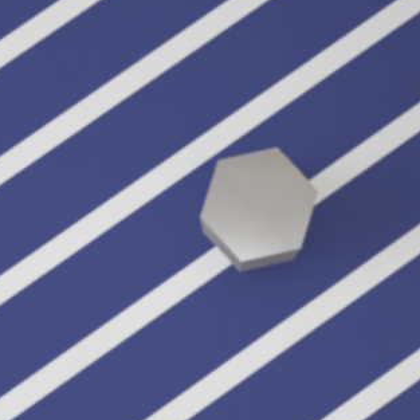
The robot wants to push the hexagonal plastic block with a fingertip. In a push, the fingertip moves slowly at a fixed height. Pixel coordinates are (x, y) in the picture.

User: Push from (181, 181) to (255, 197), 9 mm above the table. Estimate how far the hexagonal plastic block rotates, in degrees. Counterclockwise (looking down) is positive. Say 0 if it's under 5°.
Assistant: -30
